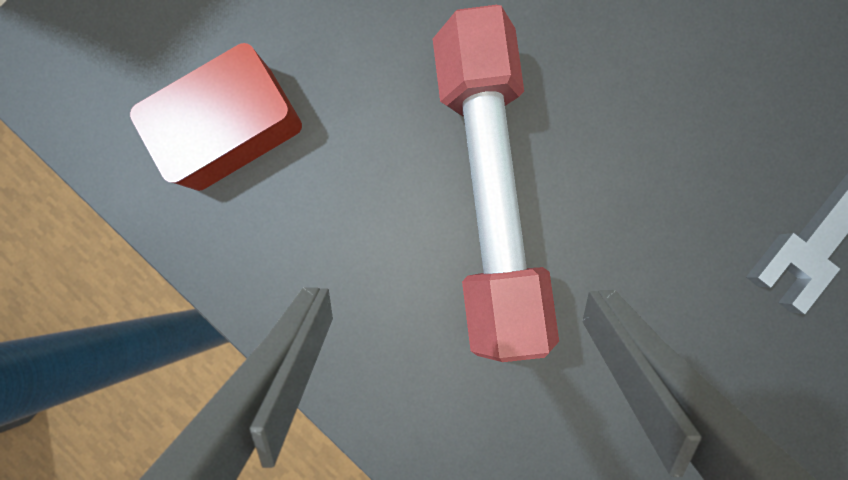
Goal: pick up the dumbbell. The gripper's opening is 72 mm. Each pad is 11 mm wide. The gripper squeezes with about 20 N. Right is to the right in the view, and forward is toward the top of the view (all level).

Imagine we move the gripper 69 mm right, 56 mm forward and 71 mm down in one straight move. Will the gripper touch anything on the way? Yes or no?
No
